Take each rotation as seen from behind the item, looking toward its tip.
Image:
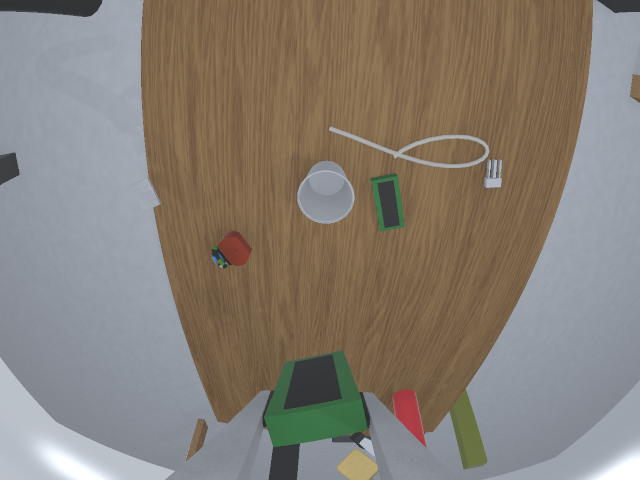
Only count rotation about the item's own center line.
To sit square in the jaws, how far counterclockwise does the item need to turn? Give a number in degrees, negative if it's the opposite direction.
-13
